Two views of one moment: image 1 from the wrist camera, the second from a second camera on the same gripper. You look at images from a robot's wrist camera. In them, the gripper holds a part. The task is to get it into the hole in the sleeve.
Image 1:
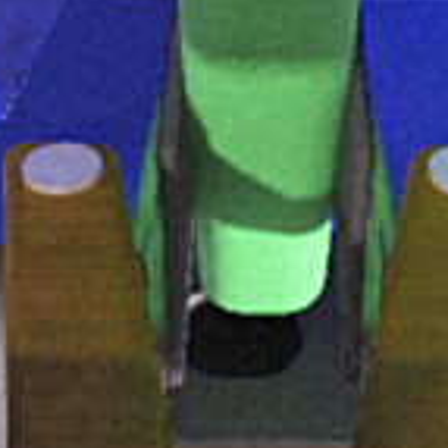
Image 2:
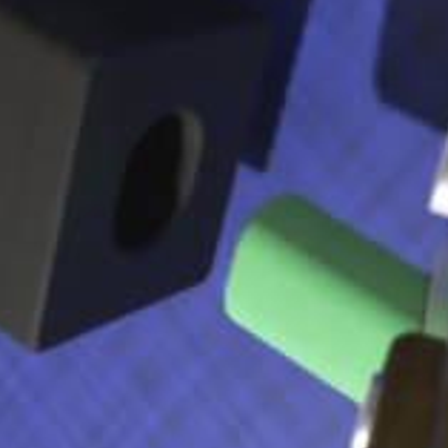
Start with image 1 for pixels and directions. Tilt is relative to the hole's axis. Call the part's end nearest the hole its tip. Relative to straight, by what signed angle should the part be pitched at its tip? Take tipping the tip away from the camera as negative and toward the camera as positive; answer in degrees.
+2°

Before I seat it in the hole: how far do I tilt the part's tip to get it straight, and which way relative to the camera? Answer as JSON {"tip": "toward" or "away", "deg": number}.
{"tip": "toward", "deg": 2}

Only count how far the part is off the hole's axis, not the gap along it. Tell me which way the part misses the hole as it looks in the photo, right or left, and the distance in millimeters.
Right, 2.1 millimeters

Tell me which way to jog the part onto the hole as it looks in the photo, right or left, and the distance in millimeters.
Left, 2.1 millimeters

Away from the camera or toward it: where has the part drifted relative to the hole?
Away from it

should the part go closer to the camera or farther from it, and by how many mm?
closer to the camera, 2.2 mm

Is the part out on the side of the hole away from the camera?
Yes
